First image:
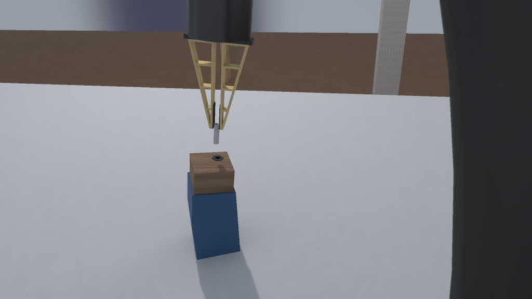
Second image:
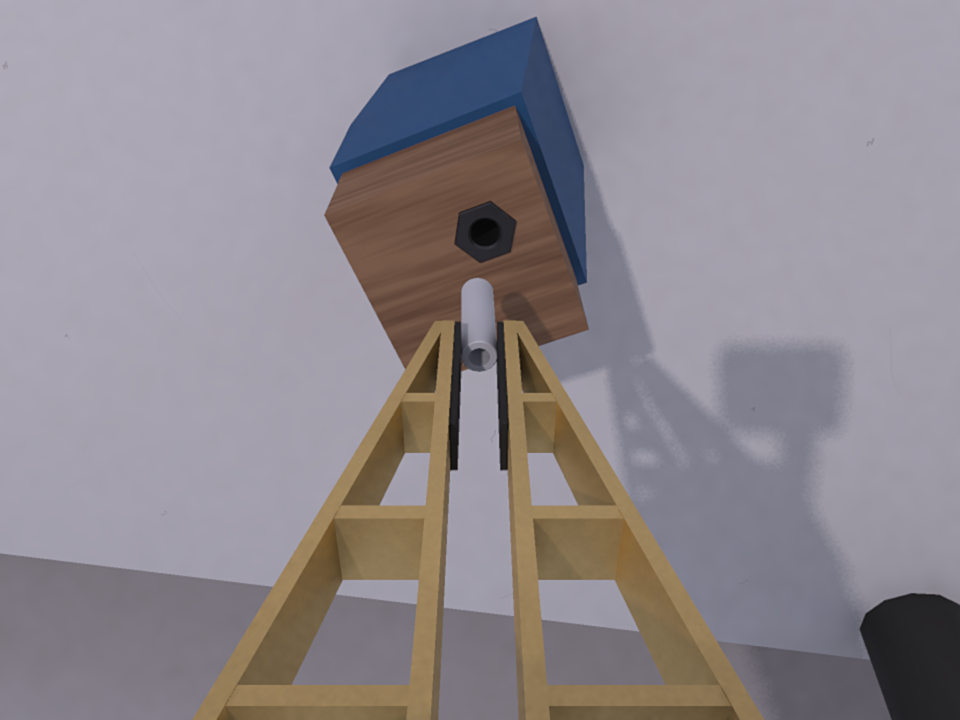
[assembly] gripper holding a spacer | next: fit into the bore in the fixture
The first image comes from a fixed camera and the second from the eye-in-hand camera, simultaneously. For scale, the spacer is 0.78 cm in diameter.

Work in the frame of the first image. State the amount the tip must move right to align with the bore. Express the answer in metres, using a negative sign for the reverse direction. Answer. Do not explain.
0.003
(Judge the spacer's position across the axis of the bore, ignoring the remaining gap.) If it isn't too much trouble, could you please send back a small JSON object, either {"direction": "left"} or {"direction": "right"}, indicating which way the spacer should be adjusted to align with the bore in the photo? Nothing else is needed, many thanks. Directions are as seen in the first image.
{"direction": "right"}
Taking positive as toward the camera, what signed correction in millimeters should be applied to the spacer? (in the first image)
-4 mm
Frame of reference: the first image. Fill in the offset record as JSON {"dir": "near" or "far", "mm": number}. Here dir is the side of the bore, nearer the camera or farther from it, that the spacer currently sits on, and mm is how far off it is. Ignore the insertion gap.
{"dir": "near", "mm": 4}
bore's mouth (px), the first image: (217, 157)
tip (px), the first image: (216, 143)
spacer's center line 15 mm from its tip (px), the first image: (216, 133)
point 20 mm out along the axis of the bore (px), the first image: (218, 145)
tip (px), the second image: (477, 292)
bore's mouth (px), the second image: (485, 233)
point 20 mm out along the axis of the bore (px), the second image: (486, 265)
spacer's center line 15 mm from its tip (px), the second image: (478, 322)
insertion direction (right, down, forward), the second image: [-0.01, -0.54, 0.84]
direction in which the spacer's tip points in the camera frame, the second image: [-0.02, -0.54, 0.84]
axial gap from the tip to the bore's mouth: 0.025 m
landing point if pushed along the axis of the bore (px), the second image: (476, 249)
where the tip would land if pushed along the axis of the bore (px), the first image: (215, 158)
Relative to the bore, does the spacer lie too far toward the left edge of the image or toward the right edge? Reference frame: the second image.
It lies too far toward the left edge.
